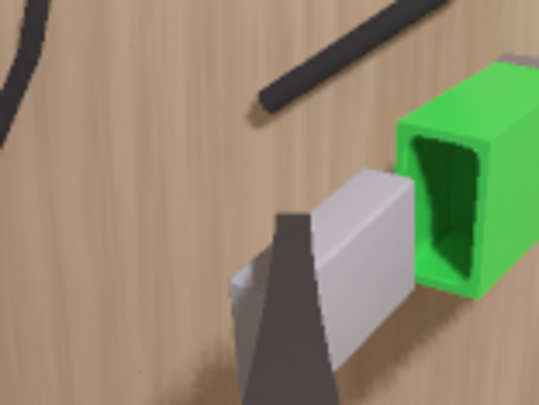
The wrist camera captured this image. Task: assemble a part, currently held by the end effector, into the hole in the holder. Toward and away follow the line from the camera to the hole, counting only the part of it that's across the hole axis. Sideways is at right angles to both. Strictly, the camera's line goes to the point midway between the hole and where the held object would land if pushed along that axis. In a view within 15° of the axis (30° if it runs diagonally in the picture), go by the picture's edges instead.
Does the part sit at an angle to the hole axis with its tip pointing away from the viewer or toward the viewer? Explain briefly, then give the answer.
If it were straight, the part would be seen about 36° from end-on
It's seen about 40° from end-on
Its tail end leans 40 - 36 = 4° away from the viewer, so its tip points toward the viewer
Answer: Toward
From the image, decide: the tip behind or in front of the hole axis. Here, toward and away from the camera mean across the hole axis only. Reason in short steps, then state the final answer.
Tip at [389, 228], hole at [438, 211]
Gap along the axis ≈ 5.7 mm
Pushed straight in, it lands at [405, 217]
Its miss has a component of 29.6 px away from the viewer
Scale that way ≈ 4.73 px/mm
Offset = 29.6 / 4.73 = 6.3 mm
Answer: Behind
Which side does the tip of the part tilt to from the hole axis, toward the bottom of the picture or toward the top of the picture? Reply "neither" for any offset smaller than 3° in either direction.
Up
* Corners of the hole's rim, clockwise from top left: [407, 135], [478, 150], [468, 286], [400, 268]
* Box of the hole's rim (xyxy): [400, 135, 478, 286]
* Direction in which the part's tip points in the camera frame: [0.53, -0.37, 0.76]
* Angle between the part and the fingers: 33°
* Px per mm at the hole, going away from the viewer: 4.8
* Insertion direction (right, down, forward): [0.53, -0.27, 0.80]
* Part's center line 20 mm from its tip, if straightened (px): [330, 272]
